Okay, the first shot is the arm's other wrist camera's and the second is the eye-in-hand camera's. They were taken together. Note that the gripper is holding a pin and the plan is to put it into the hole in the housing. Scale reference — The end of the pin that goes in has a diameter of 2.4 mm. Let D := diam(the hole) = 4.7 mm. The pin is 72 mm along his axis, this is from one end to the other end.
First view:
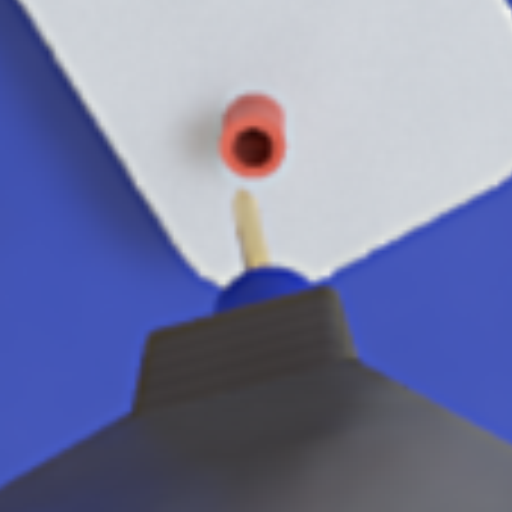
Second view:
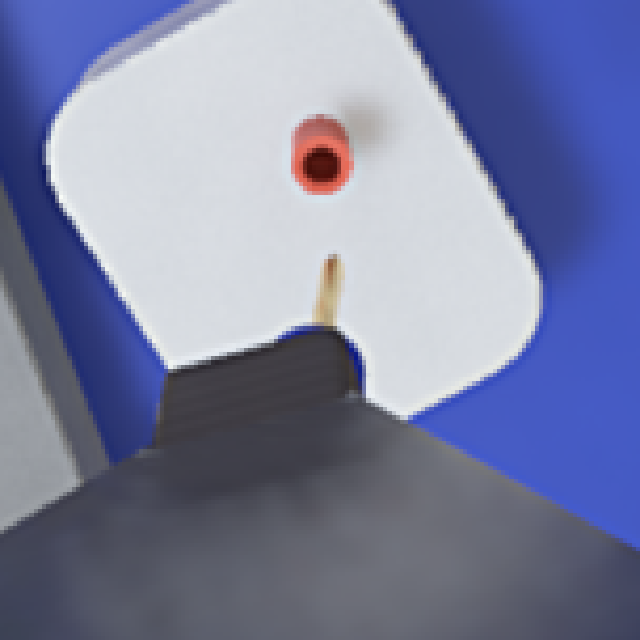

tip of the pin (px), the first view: (240, 188)
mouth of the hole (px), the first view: (253, 148)
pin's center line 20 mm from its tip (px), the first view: (261, 284)
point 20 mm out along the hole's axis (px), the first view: (249, 220)
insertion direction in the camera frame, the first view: [0.00, -0.22, 0.97]
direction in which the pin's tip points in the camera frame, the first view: [-0.11, -0.23, 0.97]
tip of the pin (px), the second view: (335, 254)
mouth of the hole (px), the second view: (321, 165)
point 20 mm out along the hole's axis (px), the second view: (327, 228)
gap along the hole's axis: 19.5 mm
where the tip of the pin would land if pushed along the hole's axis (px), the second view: (328, 190)
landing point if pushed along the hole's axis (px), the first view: (245, 122)
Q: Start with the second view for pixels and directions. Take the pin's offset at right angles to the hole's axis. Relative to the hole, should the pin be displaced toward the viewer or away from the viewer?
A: Toward the viewer
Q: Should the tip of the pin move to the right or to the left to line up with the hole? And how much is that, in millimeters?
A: left, 0.5 mm
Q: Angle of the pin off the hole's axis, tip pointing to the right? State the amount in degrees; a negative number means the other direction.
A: 6.0
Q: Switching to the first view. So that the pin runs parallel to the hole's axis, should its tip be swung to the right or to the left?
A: right
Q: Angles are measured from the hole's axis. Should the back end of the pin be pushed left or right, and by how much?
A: Left, 6.1°
